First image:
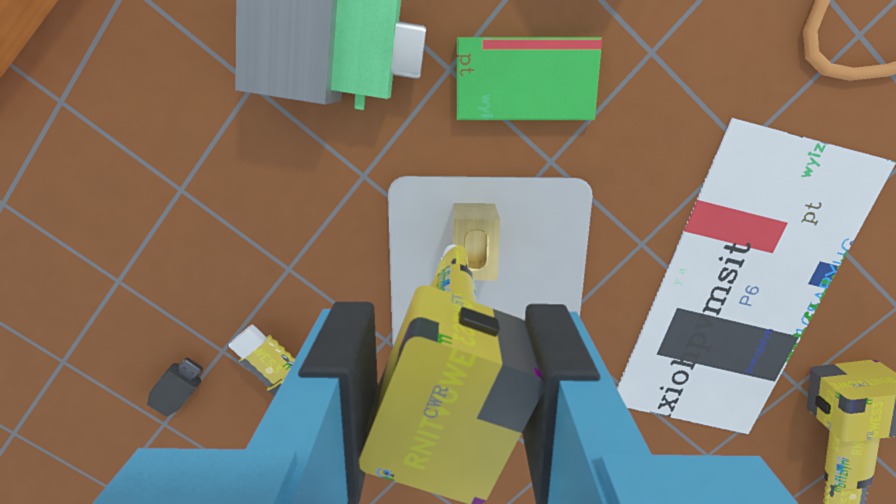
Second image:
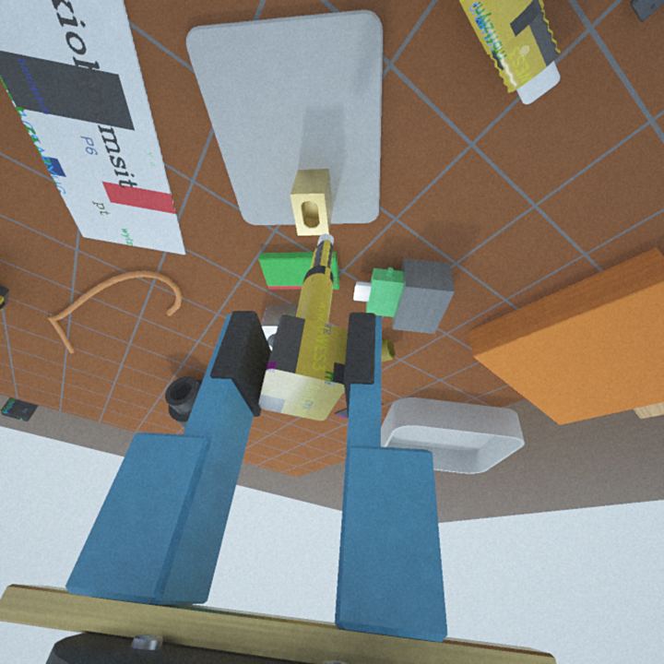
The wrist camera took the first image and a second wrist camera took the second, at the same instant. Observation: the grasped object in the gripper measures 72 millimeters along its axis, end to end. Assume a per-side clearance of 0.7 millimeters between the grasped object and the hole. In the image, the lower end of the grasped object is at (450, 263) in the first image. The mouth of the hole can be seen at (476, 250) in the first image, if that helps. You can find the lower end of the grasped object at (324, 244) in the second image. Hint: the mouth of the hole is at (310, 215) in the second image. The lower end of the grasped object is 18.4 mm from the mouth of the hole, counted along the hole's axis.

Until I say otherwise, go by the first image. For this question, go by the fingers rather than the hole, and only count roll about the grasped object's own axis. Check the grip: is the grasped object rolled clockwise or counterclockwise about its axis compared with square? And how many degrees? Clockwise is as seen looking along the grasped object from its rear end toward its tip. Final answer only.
20° clockwise
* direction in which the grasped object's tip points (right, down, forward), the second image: [0.09, -0.79, 0.61]
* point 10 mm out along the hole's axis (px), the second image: (307, 228)
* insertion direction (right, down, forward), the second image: [0.09, -0.79, 0.61]

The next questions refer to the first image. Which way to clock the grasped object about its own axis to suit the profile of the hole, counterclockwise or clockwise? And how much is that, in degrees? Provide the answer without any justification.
20° counterclockwise

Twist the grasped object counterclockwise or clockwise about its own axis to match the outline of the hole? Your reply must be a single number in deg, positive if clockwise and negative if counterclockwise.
-20
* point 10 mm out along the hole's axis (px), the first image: (477, 261)
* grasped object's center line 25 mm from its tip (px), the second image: (317, 286)
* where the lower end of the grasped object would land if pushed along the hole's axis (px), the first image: (450, 243)

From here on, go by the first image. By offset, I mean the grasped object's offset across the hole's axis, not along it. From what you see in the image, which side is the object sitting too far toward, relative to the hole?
The left

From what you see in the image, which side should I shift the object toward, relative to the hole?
The right
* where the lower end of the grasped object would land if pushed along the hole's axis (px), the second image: (328, 219)

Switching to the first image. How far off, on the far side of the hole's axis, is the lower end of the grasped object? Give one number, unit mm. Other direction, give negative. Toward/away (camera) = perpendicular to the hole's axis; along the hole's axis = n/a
-3
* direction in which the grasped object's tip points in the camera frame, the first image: [0.01, -0.33, 0.94]
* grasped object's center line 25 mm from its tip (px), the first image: (449, 299)

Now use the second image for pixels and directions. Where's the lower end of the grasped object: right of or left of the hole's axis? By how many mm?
9 mm right

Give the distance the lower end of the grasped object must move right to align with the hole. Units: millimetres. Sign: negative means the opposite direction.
-9
